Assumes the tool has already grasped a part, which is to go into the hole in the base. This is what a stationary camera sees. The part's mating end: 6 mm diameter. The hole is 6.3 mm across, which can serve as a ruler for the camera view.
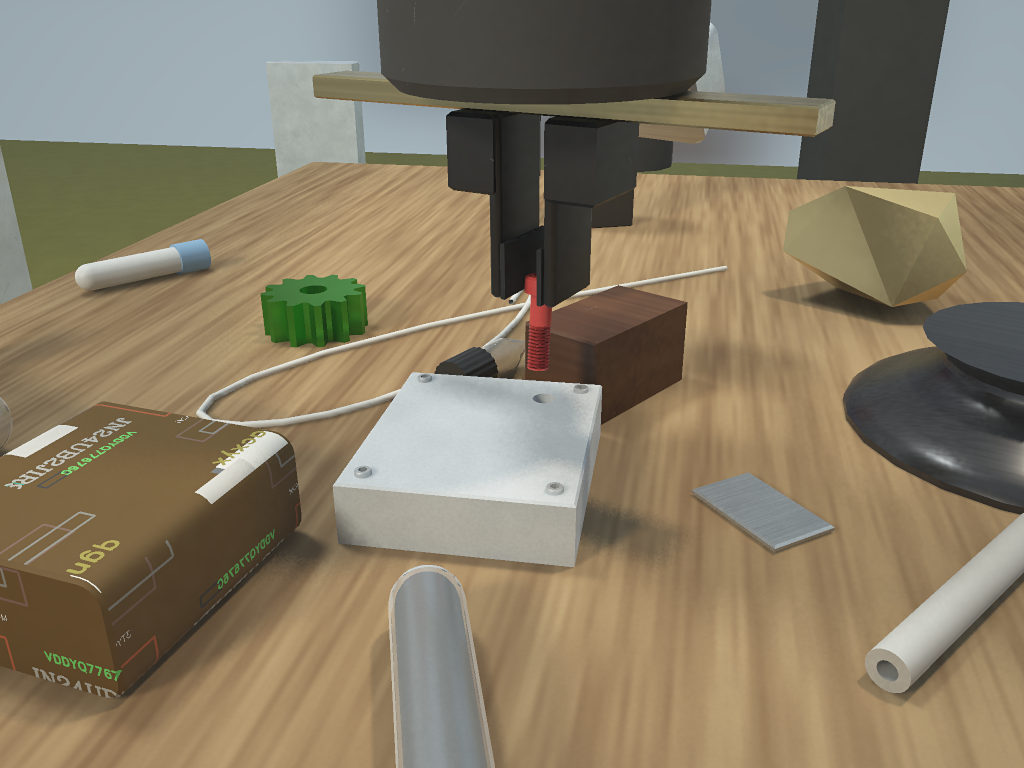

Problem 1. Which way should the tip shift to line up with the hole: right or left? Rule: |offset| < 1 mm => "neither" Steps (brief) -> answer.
Tip at (537, 367), hole at (544, 398)
Gap along the axis ≈ 9.3 mm
Pushed straight in, it lands at (537, 399)
Its miss has a component of 6.5 px left
Scale that way ≈ 3.63 px/mm
Offset = 6.5 / 3.63 = 1.8 mm
So: Right
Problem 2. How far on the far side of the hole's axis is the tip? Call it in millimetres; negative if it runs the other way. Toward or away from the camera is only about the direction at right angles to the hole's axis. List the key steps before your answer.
Tip at (537, 367), hole at (544, 398)
Gap along the axis ≈ 9.3 mm
Pushed straight in, it lands at (537, 399)
Its miss has a component of 0.7 px closer to the camera
Scale that way ≈ 1.52 px/mm
Offset = 0.7 / 1.52 = 0.5 mm
So: -0.5
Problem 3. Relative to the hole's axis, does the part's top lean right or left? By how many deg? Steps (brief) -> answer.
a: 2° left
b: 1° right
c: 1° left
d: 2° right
Tip at (537, 367)
10 mm back along its center line: (539, 332)
If it were straight, that would be at (538, 333)
The difference has a component of 1.5 px right
At about 3.74 px/mm, that's 1.5 / 3.74 = 0.4 mm
Its top leans asin(0.4 / 10) = 2° that way, so its tip points left
So: d
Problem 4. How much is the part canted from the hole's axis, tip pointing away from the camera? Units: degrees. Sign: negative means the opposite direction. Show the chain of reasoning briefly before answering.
If it were straight, the part would be seen about 67° from end-on
It's seen about 73° from end-on
Its top leans 73 - 67 = 6° farther from the camera, so its tip points closer to the camera
So: -6
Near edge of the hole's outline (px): (544, 403)
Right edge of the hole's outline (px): (555, 398)
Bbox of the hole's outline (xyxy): [532, 393, 555, 403]
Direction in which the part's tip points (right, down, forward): [-0.04, 0.95, 0.32]
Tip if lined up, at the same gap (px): (544, 367)
